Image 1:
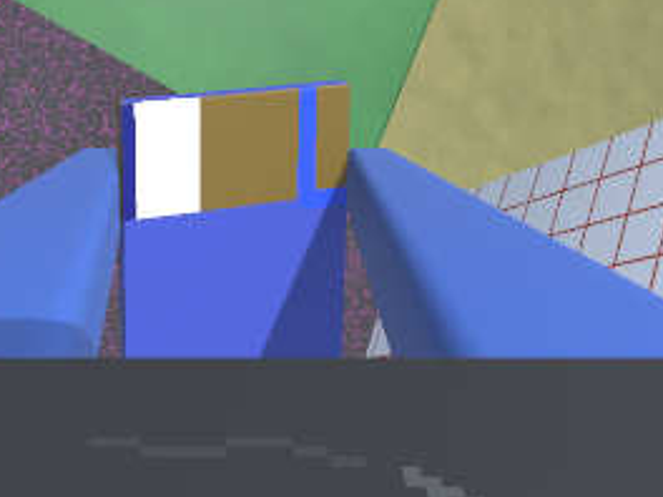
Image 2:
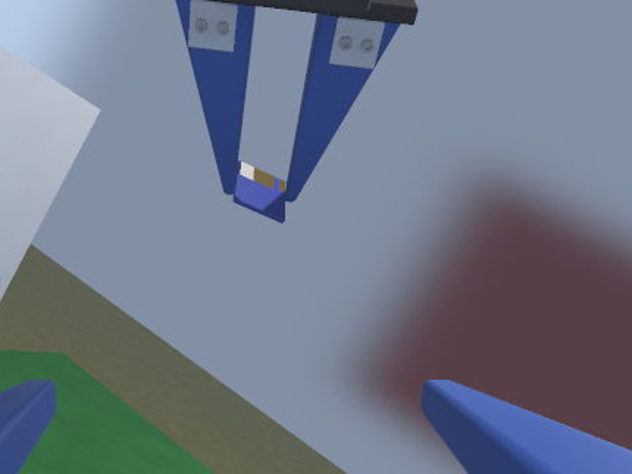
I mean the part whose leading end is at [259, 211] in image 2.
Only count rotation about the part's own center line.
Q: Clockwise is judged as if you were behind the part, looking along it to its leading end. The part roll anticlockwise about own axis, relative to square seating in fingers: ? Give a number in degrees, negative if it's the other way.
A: 19
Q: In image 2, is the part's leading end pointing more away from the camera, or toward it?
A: Toward
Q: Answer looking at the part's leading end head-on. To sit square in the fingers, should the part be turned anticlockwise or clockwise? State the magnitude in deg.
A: Anticlockwise, 19°
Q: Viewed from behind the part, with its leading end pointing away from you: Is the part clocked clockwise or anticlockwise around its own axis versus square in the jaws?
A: Anticlockwise
